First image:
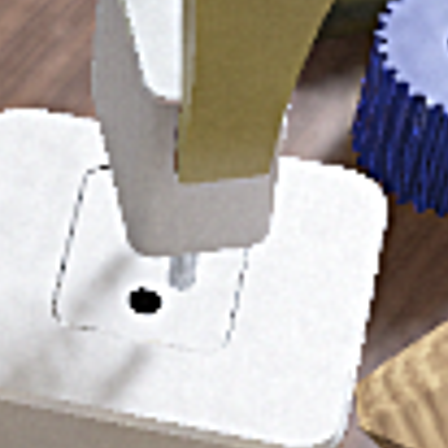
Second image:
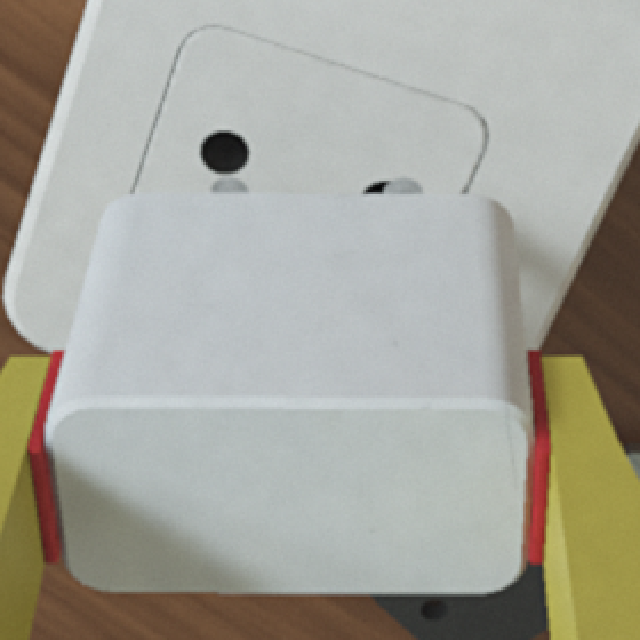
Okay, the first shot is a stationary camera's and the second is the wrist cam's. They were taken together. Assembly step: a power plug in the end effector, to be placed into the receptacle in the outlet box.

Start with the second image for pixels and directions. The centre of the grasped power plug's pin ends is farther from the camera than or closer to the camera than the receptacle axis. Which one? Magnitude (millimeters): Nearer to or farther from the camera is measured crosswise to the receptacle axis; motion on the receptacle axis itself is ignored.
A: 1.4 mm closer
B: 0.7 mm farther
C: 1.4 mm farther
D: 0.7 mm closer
A
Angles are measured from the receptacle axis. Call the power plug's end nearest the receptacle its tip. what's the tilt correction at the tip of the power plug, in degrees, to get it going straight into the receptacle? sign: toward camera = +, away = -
-3.6°
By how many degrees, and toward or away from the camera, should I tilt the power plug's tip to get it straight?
3.6 degrees, away from the camera.
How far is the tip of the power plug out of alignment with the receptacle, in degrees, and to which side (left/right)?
1.6 degrees, right
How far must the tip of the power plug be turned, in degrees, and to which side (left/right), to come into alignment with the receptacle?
1.6 degrees, left
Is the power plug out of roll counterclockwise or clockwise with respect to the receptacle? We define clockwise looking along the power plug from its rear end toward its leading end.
counterclockwise
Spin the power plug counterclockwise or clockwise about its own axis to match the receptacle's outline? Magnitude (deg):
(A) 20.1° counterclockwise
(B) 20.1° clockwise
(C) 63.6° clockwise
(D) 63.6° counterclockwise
B
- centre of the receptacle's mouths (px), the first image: [155, 257]
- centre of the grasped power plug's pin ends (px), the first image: [170, 238]
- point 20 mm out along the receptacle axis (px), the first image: [172, 172]
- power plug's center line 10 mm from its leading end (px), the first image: [174, 194]
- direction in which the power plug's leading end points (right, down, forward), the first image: [0.06, 0.55, 0.84]
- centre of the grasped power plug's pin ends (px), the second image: [316, 191]
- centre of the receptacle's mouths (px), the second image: [305, 177]
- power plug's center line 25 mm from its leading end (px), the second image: [306, 325]
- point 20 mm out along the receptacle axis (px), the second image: [301, 267]
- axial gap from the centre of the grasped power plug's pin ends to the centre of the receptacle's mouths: 6.0 mm
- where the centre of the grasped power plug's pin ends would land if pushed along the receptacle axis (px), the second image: [317, 167]
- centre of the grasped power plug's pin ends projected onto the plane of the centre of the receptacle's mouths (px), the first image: [164, 263]
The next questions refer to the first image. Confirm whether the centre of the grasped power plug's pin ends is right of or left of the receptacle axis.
right
